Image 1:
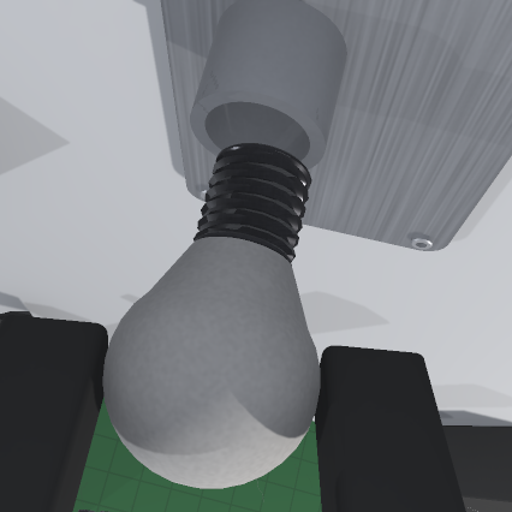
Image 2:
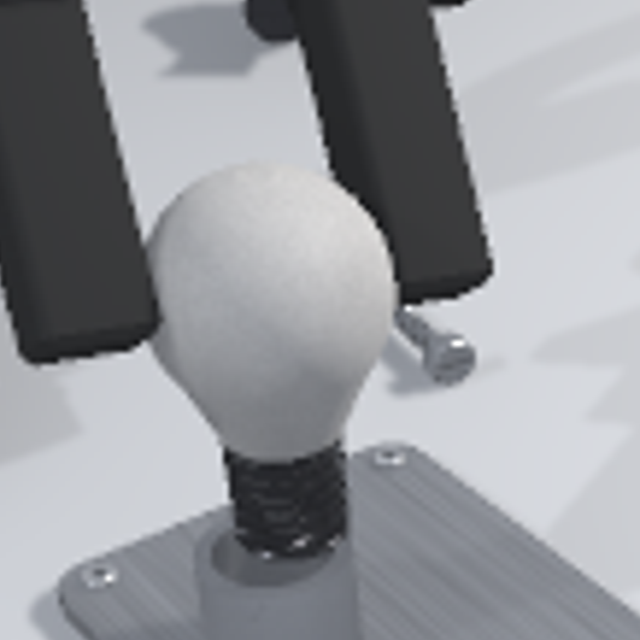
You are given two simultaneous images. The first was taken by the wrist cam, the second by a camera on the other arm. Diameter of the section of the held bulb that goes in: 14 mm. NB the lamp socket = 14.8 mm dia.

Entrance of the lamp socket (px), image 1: [257, 136]
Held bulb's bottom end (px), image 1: [263, 169]
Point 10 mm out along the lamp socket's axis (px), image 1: [239, 200]
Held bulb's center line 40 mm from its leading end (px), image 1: [194, 451]
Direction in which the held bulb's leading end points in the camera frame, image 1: [0.22, -0.94, 0.26]
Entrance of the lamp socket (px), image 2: [272, 550]
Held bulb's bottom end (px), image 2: [292, 529]
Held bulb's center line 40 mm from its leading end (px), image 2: [258, 211]
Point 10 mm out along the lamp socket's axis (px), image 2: [263, 479]
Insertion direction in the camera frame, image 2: [0.04, 0.79, 0.62]
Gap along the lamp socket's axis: 3.4 mm
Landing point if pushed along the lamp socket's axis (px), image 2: [295, 553]
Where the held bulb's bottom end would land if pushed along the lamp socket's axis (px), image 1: [269, 148]
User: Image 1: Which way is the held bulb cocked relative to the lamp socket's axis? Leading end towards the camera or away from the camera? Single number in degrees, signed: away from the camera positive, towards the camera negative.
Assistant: 0
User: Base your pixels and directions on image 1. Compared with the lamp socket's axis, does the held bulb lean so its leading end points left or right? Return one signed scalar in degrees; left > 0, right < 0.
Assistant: 1
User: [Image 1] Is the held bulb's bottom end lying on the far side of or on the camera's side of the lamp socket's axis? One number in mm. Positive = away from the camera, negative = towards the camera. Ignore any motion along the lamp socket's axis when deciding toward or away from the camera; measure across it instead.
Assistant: 2.1
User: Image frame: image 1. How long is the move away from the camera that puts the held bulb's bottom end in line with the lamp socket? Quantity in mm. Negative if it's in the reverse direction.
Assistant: -2.1
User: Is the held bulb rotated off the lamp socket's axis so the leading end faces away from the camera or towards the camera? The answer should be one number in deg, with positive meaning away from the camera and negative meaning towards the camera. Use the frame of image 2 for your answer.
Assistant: 0
